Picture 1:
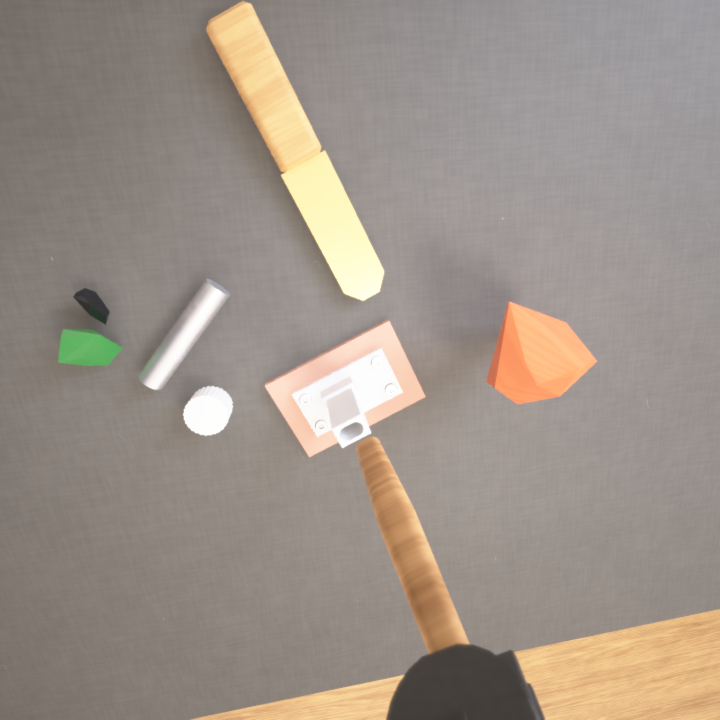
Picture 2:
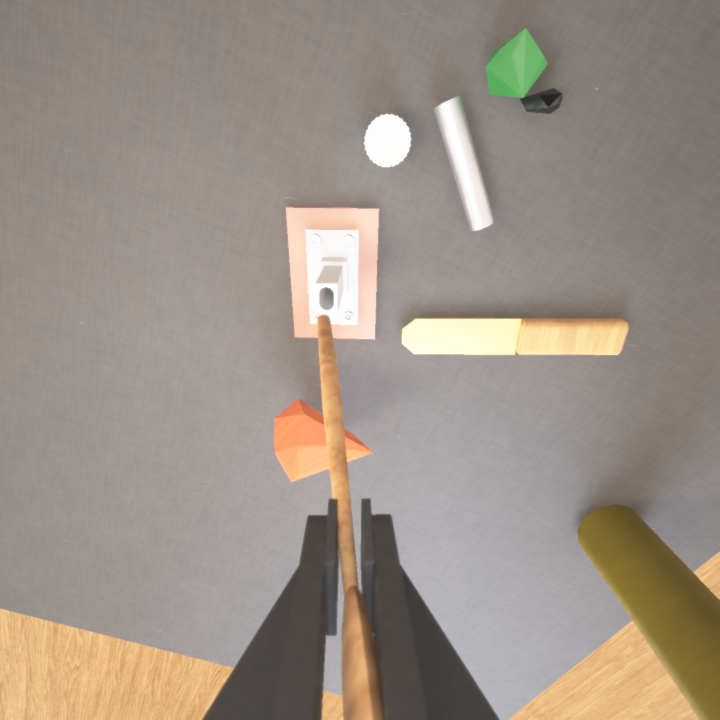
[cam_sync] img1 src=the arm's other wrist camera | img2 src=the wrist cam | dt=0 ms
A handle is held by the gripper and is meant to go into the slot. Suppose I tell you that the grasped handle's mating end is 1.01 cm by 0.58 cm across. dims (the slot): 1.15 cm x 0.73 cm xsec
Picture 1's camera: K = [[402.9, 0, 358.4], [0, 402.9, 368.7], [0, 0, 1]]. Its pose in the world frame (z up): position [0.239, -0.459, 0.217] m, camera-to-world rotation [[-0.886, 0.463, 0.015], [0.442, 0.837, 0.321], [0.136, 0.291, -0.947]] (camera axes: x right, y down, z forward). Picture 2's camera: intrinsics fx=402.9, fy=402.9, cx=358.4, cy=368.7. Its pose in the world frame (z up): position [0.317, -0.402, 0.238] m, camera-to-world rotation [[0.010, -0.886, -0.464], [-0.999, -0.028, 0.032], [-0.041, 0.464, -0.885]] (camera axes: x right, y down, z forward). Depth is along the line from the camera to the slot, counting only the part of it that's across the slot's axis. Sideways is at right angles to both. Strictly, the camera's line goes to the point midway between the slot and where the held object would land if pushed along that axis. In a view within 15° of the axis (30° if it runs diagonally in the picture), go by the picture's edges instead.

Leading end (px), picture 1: (366, 443)
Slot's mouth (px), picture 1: (351, 431)
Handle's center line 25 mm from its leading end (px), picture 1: (375, 466)
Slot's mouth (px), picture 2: (326, 299)
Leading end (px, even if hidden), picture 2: (323, 321)
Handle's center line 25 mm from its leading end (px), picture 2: (326, 347)
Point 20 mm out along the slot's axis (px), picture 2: (321, 313)
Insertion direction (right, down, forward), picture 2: [0.04, -0.46, 0.89]
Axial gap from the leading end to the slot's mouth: 17 mm
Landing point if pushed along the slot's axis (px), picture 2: (327, 308)
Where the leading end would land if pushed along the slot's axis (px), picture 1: (360, 425)

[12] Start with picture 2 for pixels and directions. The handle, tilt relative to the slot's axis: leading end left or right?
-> Left

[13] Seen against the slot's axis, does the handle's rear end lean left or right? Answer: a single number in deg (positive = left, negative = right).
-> -9

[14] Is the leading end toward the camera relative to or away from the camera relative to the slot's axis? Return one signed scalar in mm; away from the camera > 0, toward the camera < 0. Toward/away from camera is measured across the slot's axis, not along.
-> 4

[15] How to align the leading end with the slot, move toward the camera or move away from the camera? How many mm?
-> 4 mm toward

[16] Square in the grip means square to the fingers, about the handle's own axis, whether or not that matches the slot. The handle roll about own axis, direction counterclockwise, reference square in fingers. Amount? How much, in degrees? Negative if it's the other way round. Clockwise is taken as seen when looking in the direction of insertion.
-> 0

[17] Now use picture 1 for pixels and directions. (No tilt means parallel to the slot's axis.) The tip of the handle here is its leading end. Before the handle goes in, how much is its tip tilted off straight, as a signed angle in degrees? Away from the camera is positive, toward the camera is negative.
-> +9°

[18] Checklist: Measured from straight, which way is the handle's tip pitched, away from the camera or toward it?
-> The tip is pitched 9° away from the camera.
